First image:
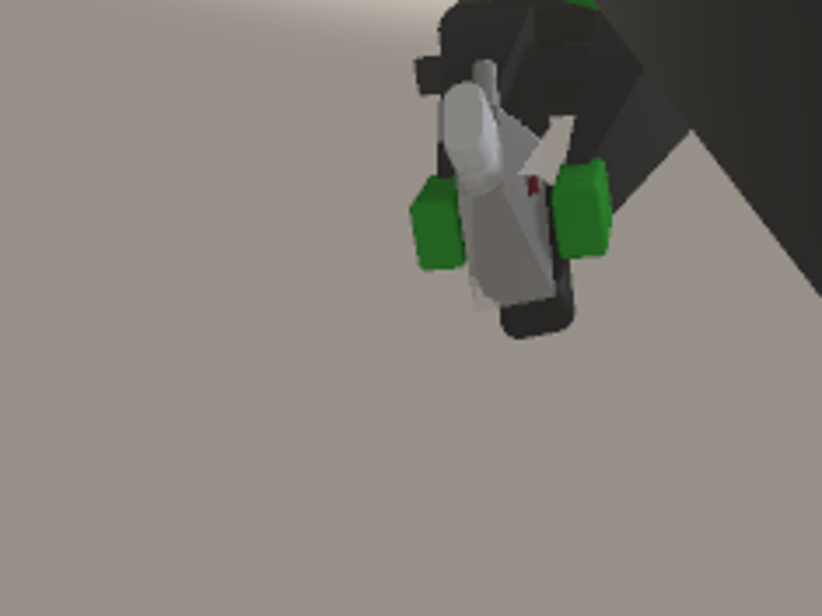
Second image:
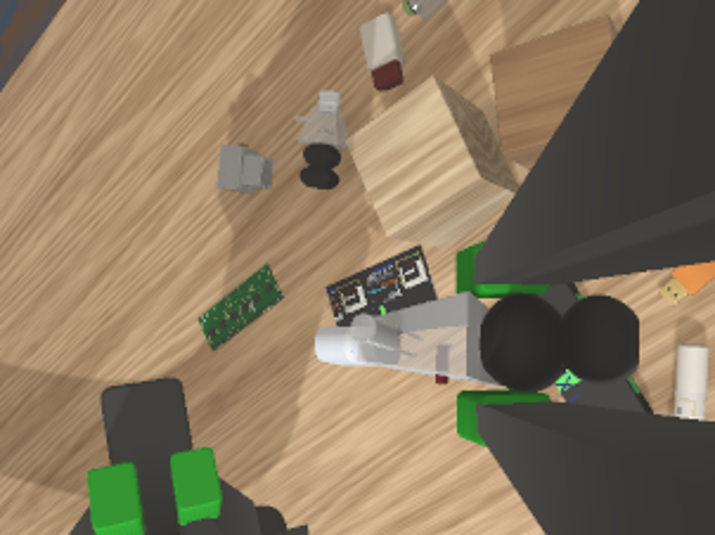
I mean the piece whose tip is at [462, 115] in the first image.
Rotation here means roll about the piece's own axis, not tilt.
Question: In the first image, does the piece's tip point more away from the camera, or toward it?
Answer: Toward
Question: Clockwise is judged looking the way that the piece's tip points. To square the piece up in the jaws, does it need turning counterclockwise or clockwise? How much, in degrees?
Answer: Counterclockwise, 7°
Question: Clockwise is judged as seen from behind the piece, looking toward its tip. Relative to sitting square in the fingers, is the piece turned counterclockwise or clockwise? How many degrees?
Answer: Clockwise, 7°
